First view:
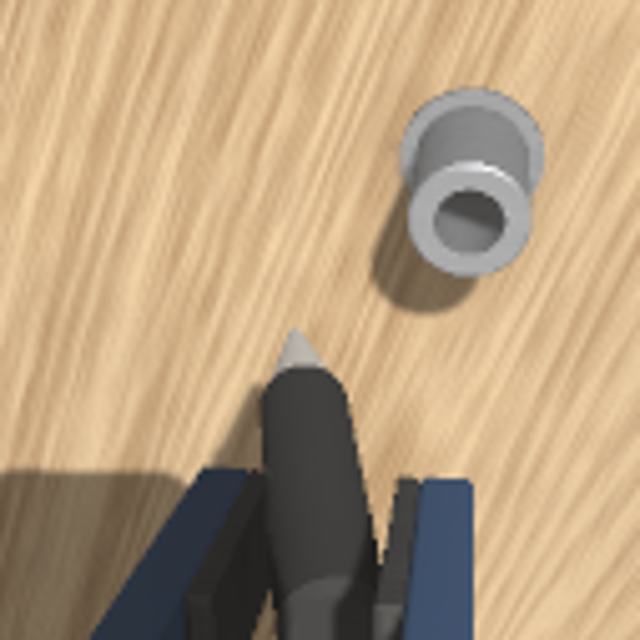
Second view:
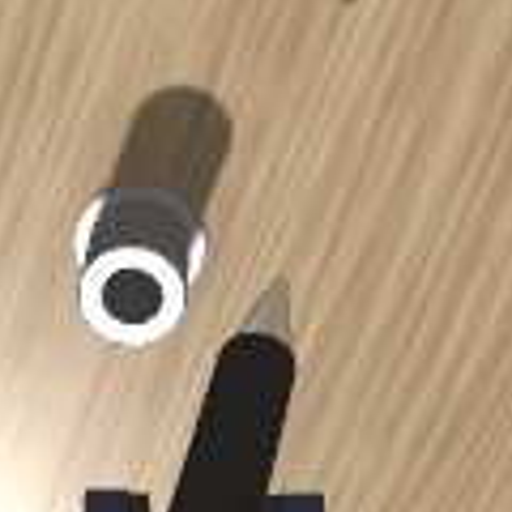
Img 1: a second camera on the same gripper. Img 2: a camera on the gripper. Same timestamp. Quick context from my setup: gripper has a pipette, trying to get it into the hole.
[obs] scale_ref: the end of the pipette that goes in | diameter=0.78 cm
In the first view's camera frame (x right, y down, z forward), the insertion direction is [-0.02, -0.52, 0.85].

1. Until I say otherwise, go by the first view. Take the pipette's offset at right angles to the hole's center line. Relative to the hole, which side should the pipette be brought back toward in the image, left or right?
Right
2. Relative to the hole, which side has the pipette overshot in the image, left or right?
Left
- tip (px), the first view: (295,335)
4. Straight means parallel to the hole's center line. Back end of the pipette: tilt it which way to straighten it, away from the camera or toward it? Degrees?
Away from the camera, 9°
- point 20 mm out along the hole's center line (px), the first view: (466,304)
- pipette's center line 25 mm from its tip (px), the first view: (307,430)
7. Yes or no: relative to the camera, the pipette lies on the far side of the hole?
Yes
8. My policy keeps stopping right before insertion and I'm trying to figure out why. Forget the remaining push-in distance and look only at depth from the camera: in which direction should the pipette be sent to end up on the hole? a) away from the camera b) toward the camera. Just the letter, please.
b
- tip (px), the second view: (280,279)
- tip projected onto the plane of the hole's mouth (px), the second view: (276,241)
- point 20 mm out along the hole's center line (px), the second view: (122,360)
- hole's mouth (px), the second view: (132,296)
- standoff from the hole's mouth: 13.5 mm
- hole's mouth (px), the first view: (469,222)
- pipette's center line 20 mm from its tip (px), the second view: (256,368)
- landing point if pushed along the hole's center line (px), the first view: (309,279)
